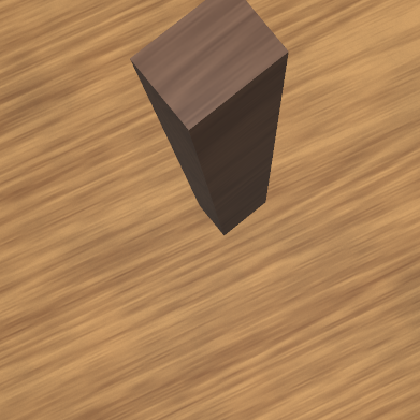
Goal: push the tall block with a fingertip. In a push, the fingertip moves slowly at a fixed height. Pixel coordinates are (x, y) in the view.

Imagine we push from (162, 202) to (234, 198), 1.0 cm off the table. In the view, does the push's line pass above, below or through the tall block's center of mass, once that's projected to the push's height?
Through it

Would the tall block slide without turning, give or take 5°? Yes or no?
Yes
